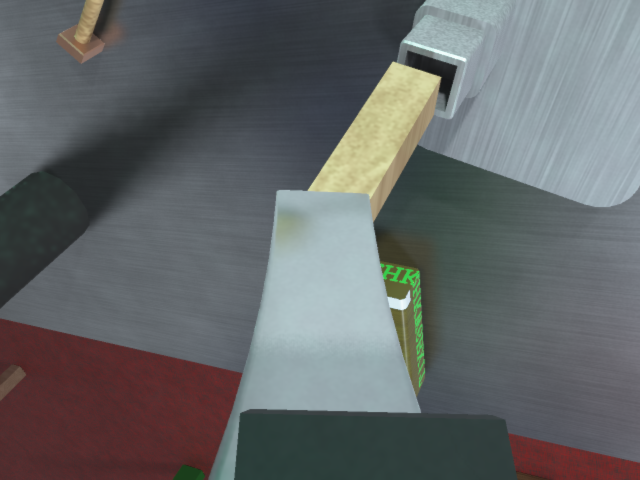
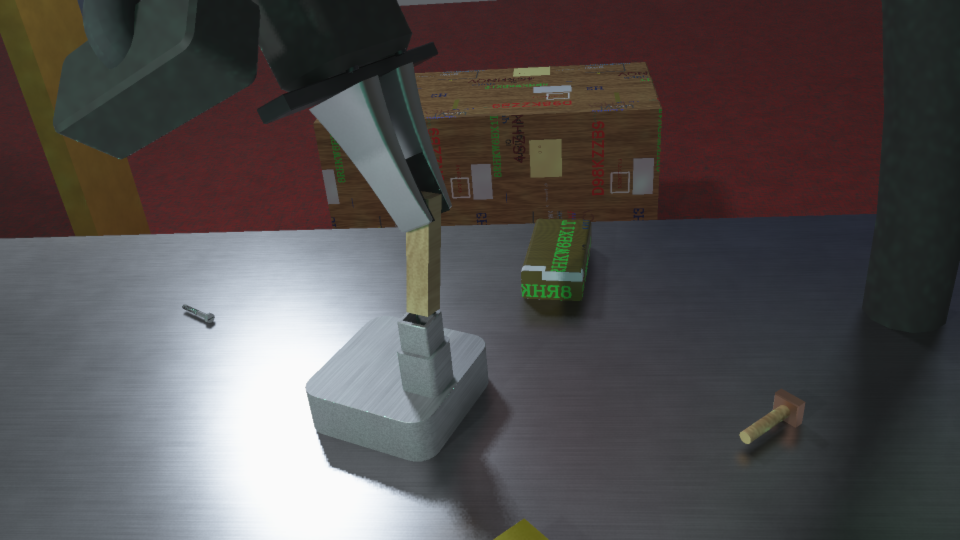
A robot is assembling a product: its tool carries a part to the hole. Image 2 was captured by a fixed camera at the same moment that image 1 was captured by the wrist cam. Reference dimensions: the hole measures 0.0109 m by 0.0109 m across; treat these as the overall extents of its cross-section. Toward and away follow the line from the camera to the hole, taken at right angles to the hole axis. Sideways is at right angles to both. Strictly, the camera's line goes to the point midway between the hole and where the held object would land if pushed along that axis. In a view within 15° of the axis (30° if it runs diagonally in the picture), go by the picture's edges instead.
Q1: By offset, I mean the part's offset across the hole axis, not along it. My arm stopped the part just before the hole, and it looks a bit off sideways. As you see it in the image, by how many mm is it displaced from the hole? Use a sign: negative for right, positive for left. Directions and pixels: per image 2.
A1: -1.9 mm
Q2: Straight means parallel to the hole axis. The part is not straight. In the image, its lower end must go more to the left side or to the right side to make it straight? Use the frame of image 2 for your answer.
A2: right
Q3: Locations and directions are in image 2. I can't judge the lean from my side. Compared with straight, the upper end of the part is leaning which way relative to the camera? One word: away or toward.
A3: away
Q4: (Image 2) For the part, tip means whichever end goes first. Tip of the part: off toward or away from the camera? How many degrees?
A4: Toward, 10°
